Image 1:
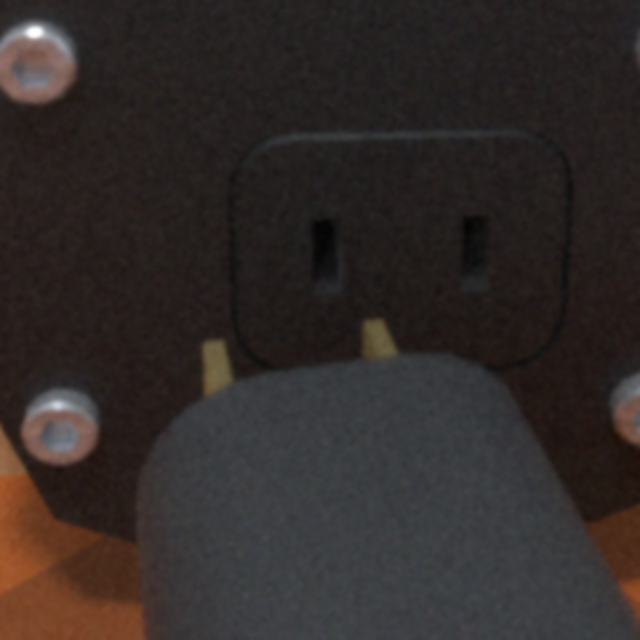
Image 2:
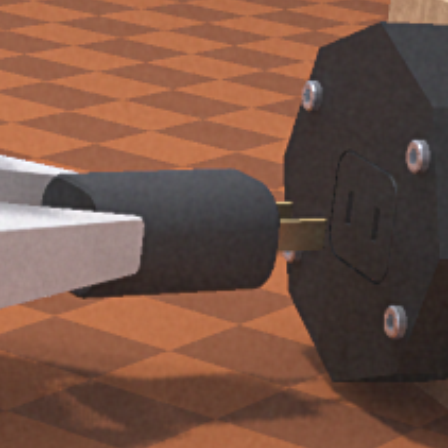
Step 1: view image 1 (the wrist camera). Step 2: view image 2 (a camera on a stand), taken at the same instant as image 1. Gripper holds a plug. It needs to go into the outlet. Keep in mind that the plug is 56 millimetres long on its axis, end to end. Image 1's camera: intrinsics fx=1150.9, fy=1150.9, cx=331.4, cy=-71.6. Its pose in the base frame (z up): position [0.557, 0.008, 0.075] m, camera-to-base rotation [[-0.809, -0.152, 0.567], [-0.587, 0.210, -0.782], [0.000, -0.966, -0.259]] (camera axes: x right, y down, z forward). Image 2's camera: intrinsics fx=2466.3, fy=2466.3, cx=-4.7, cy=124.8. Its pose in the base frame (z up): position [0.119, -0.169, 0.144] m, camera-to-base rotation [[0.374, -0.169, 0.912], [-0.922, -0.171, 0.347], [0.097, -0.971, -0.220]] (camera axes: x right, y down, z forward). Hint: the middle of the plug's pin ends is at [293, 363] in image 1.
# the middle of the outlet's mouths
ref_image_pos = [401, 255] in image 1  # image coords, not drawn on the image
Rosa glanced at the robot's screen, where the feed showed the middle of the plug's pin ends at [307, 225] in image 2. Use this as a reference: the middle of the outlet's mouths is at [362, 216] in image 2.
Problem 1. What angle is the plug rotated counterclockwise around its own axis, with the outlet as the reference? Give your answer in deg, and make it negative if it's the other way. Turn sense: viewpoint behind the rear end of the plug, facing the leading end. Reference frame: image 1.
0
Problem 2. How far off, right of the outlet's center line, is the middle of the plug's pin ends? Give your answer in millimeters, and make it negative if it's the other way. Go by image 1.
-9.7
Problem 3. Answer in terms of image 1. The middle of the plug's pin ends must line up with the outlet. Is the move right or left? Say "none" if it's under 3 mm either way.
Right
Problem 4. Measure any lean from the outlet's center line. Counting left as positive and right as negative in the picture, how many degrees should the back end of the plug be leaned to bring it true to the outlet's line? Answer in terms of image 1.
10°
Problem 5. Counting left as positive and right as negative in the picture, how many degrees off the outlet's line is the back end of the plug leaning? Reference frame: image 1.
-10°
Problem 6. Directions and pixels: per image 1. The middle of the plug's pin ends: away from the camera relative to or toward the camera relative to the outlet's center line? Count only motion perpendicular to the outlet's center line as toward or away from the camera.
Away
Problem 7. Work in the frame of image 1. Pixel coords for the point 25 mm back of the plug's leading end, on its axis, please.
[372, 623]
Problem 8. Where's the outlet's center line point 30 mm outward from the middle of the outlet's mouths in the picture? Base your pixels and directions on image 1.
[452, 522]
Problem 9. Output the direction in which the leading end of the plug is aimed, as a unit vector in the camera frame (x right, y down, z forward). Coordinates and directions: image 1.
[-0.22, -0.26, 0.94]
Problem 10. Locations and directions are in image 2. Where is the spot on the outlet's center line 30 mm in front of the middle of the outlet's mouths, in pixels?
[226, 213]
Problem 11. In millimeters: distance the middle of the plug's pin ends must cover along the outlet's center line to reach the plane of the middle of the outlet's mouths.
7.6 mm
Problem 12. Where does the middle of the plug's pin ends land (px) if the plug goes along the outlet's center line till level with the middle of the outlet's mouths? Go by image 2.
[340, 226]
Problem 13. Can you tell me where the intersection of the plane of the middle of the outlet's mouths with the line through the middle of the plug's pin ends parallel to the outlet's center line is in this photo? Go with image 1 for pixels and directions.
[292, 307]
